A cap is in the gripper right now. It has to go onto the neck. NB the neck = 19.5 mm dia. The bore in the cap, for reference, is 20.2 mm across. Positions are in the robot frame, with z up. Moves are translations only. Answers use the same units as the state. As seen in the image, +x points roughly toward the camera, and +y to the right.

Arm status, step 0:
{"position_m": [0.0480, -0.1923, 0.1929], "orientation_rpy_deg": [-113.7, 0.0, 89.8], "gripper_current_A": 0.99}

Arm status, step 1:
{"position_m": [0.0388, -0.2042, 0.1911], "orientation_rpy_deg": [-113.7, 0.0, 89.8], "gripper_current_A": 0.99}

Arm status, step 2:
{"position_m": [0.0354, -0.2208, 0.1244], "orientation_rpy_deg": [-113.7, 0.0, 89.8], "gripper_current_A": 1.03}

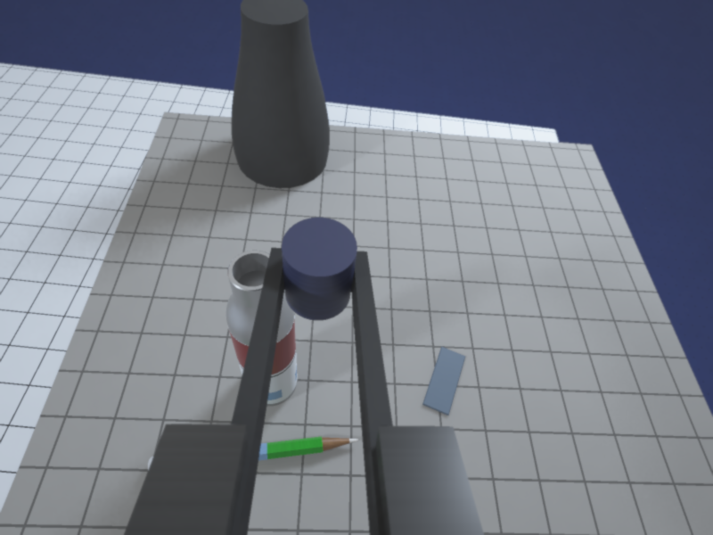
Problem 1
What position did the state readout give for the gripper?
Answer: [0.0354, -0.2208, 0.1244]
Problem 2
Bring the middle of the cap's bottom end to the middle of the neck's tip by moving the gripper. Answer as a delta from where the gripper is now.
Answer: [-0.0117, -0.0253, -0.0034]
